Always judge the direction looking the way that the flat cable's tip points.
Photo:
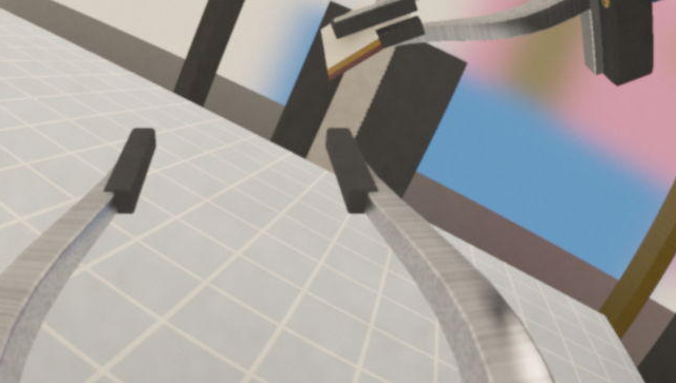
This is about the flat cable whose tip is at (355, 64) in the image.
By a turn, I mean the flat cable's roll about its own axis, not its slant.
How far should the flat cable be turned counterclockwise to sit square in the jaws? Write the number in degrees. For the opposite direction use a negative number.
+13
